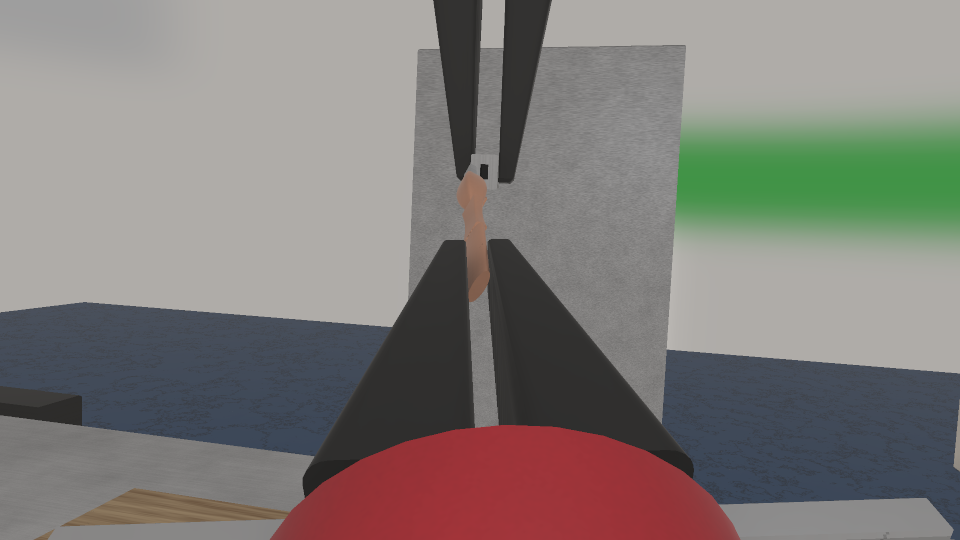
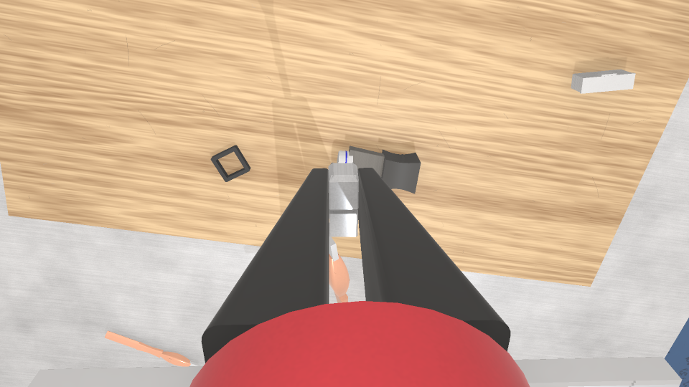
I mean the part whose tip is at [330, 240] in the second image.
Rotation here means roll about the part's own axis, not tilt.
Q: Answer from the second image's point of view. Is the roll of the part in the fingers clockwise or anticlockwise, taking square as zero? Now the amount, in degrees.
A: 29.3° anticlockwise
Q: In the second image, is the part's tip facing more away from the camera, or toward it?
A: Toward
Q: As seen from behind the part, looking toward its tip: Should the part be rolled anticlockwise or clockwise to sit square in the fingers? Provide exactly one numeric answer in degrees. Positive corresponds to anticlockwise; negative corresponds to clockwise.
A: 29.3
